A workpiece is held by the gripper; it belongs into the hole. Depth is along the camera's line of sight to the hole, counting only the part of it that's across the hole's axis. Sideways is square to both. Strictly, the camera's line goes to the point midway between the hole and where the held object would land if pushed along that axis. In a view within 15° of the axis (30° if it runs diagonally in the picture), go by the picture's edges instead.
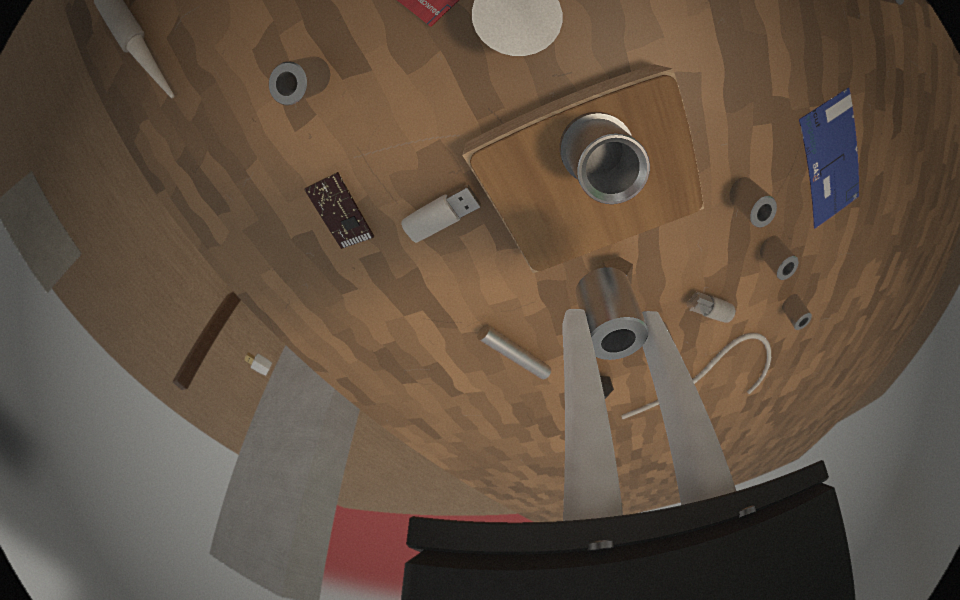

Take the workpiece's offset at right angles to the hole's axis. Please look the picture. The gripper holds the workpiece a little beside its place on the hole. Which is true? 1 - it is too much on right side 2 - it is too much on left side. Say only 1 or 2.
2

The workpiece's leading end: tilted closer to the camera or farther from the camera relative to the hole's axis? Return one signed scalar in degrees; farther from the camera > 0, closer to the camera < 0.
0

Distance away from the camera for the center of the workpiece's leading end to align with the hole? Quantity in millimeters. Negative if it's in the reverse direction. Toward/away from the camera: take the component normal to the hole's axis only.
-26.5

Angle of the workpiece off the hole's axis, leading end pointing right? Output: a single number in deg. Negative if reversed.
0

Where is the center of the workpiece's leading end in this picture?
(602, 289)

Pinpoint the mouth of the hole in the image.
(615, 170)

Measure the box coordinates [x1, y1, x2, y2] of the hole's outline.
[587, 143, 641, 196]

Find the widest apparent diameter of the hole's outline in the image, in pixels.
55 px

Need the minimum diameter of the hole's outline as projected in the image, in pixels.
51 px

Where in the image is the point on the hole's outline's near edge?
(603, 146)

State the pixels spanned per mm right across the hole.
2.9

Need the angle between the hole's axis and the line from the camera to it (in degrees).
28°

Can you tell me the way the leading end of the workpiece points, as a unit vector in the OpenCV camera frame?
[0.05, -0.69, 0.73]

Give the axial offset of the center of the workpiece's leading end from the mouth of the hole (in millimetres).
20.8 mm

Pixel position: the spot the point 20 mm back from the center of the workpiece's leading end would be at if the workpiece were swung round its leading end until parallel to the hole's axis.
(616, 334)

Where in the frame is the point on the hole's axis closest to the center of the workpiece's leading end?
(636, 198)

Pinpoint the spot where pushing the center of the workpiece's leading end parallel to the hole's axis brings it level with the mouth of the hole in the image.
(590, 253)

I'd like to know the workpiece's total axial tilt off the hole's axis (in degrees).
0°
